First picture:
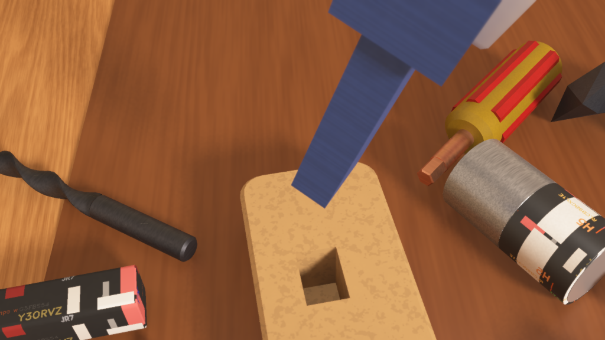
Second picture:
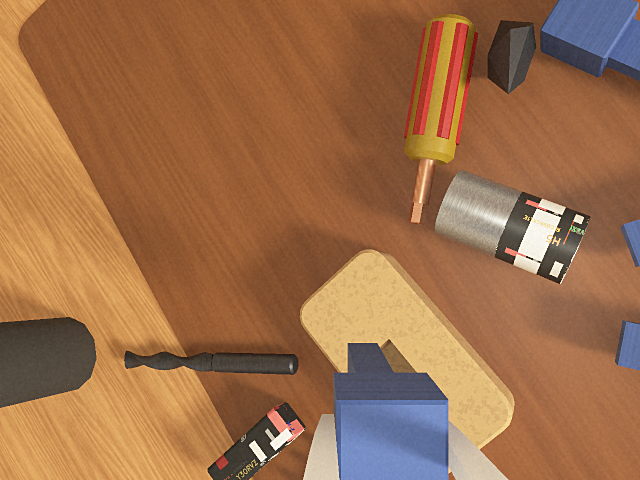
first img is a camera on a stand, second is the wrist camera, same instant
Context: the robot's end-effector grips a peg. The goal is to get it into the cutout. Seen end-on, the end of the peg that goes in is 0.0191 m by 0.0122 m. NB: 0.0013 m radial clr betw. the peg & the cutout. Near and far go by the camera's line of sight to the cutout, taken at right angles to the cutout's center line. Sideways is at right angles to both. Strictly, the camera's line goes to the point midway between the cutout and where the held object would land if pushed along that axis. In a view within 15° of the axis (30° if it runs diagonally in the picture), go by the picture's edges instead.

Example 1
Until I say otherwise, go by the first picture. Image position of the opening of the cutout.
(321, 275)

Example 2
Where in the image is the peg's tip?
(324, 174)

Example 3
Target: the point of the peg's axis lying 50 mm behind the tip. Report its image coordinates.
(378, 75)

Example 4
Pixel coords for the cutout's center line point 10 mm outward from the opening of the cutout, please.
(321, 258)

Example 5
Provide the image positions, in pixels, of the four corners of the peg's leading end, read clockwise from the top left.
(323, 142), (356, 164), (324, 208), (290, 185)

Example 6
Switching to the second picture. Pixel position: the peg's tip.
(362, 366)

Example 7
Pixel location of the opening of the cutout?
(392, 366)

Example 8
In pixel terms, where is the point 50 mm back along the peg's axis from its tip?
(373, 398)

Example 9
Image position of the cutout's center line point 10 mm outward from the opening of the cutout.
(387, 369)

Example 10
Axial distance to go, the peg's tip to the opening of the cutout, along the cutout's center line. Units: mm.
44.8 mm

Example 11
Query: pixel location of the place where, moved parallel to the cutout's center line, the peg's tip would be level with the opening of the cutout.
(388, 354)

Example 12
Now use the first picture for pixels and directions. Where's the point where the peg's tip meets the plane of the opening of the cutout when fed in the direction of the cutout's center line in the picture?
(325, 260)

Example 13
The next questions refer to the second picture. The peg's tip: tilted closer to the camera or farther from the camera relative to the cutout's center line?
Farther

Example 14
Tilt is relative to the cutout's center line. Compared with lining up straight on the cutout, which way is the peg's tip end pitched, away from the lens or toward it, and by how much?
Away from the lens, 16°

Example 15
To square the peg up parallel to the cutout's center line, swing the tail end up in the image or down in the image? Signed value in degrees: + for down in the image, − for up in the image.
-13

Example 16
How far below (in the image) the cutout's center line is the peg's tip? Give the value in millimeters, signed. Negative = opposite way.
-6.0

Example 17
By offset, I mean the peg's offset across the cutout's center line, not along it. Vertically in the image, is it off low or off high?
High

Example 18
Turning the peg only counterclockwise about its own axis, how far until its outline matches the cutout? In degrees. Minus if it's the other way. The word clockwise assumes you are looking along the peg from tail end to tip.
42

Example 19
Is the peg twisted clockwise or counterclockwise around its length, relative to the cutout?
Clockwise
